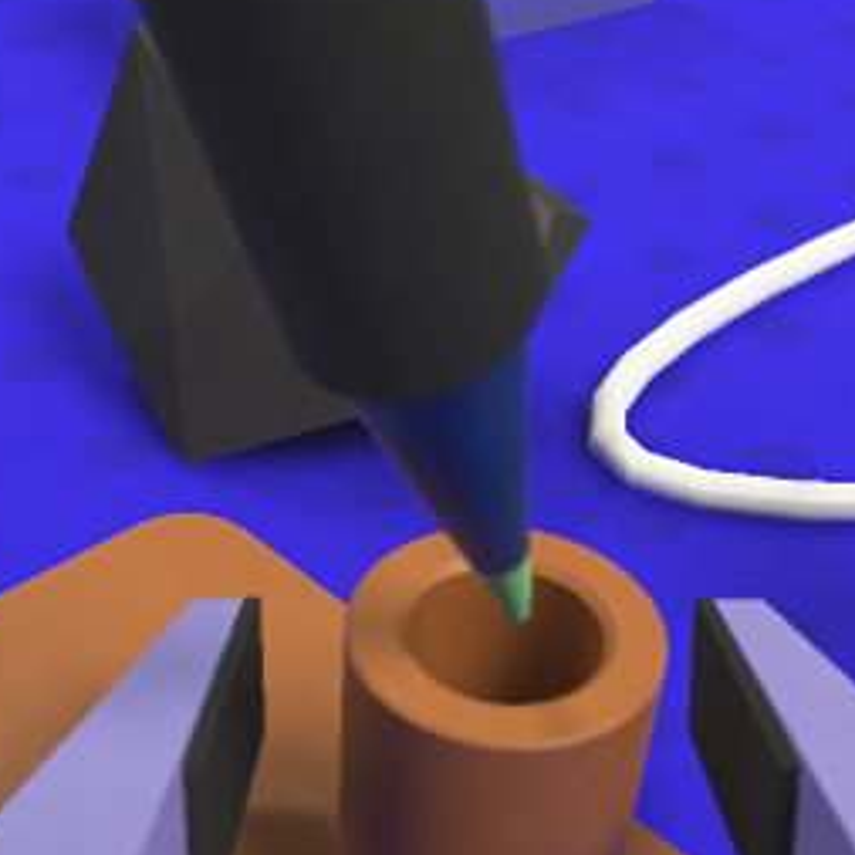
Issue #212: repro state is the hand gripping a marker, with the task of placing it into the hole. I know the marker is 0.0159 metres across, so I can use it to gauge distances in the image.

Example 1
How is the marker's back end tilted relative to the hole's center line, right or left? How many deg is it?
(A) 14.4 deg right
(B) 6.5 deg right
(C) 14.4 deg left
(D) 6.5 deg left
C

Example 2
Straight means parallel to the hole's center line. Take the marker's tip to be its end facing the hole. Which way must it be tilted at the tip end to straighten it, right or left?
left

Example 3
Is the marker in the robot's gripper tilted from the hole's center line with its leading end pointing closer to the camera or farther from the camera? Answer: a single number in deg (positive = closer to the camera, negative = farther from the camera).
-16.3

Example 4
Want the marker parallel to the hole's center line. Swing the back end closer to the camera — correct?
No

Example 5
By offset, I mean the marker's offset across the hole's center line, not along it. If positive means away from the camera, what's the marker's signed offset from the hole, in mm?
-5.0 mm

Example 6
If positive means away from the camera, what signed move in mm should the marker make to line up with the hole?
+5.0 mm
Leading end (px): (519, 613)
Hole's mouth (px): (506, 626)
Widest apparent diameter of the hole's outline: 202 px
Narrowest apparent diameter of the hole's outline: 136 px
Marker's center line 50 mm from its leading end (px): (340, 77)
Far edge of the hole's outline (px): (515, 562)
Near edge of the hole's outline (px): (497, 697)
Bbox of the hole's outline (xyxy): [406, 561, 607, 698]
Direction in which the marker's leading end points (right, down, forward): [0.22, 0.55, 0.81]
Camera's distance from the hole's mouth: 12.8 cm
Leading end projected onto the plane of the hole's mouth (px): (511, 670)
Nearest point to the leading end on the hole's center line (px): (513, 570)
